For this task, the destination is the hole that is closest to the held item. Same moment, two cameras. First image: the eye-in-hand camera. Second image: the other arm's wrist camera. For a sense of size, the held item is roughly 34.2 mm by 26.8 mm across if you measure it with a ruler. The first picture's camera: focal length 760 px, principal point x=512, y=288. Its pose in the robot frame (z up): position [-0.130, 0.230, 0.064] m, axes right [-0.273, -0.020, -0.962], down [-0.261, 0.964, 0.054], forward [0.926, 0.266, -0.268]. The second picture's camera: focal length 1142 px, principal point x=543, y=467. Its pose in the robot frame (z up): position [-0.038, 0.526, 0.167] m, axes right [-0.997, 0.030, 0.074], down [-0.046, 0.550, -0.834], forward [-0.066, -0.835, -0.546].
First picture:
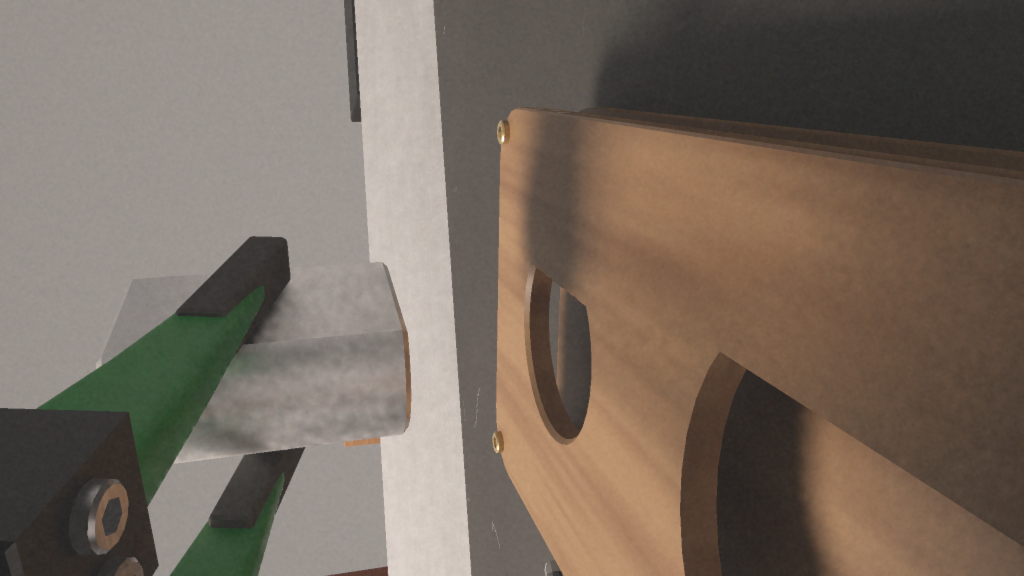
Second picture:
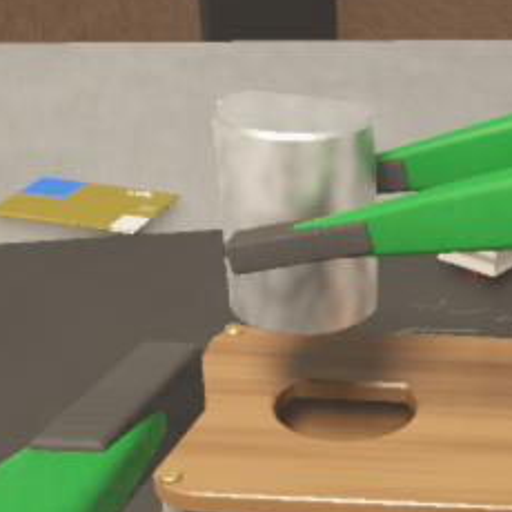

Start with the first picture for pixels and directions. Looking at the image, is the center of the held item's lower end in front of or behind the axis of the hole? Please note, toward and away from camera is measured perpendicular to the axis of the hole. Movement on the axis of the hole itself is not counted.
behind
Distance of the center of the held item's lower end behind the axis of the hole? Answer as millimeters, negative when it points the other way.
9
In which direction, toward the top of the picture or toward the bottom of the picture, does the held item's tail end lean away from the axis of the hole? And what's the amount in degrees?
down, 1.4°
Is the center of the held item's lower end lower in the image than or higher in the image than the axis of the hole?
higher
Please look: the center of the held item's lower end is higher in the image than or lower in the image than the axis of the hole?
higher
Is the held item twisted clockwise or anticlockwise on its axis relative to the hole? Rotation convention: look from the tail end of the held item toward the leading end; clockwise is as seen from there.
clockwise
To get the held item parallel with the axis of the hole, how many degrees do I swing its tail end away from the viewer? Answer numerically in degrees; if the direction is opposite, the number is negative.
-0.8
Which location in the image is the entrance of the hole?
x=553, y=341
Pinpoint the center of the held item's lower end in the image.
x=398, y=340
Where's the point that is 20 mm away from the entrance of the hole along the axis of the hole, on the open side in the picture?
x=445, y=349
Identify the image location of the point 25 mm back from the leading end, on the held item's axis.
x=255, y=353
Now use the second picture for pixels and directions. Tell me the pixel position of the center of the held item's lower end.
x=304, y=303
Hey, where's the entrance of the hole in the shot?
x=345, y=402
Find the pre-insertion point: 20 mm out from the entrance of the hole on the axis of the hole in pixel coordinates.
x=344, y=330
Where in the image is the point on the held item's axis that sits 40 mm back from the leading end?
x=295, y=137
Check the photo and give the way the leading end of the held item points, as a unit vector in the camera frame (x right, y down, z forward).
[-0.07, 0.82, 0.57]
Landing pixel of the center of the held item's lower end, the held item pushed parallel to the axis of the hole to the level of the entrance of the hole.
x=309, y=402
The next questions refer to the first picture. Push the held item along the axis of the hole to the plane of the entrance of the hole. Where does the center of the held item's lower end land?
x=538, y=329
